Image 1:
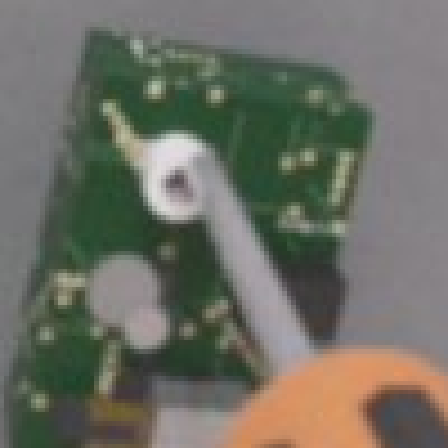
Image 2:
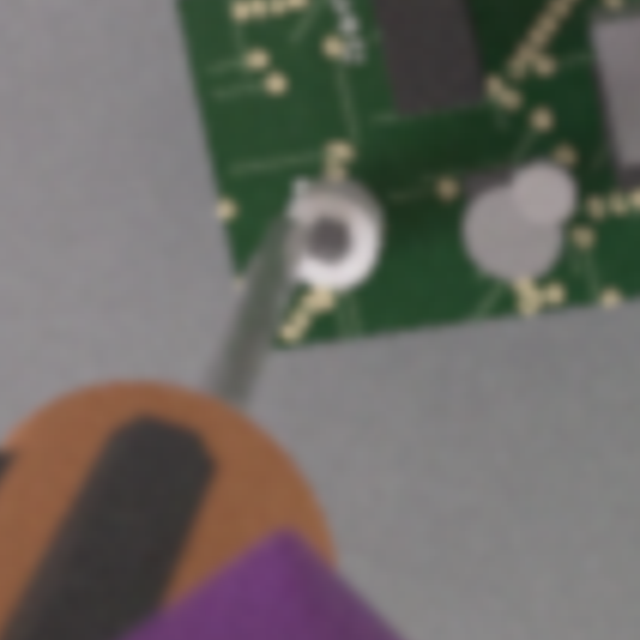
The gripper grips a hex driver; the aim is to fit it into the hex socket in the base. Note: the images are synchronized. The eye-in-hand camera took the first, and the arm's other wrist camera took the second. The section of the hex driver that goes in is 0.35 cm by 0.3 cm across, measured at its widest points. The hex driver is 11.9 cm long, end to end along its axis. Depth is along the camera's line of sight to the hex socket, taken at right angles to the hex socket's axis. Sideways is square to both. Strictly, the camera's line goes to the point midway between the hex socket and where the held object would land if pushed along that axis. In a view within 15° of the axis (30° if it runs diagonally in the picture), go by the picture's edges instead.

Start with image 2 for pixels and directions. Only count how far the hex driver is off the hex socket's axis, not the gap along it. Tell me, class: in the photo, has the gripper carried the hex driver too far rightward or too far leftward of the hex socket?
It has carried it too far leftward.
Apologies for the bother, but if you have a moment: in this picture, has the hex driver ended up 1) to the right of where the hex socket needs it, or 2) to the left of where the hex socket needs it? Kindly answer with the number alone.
2
